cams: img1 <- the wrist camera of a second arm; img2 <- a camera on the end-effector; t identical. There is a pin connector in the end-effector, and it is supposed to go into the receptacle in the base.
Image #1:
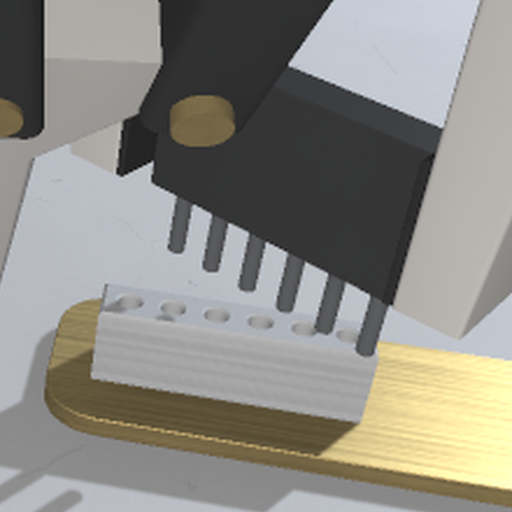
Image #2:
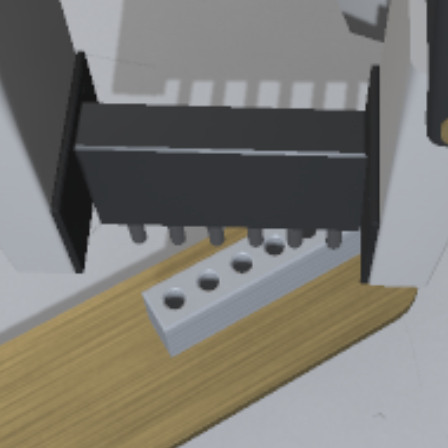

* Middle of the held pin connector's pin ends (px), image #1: [265, 297]
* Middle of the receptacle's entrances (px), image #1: [237, 317]
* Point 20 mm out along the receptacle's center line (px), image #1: [268, 168]
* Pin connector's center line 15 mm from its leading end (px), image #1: [291, 185]
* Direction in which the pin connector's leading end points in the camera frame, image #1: [-0.07, 0.84, 0.55]
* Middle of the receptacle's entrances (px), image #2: [258, 254]
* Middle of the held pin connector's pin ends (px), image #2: [236, 240]
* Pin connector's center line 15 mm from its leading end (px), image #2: [229, 181]
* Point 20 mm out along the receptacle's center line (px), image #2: [255, 180]
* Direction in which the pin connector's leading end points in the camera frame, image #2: [-0.02, 0.48, 0.87]
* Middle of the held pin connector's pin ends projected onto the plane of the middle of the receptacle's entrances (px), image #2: [237, 254]
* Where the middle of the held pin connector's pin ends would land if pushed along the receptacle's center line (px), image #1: [258, 328]
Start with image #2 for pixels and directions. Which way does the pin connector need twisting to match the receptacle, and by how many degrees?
Counterclockwise, 33°
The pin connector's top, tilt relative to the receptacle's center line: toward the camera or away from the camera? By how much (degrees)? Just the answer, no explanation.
1° away
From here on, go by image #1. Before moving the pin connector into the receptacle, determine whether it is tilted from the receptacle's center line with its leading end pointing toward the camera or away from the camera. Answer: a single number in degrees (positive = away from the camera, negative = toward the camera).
1
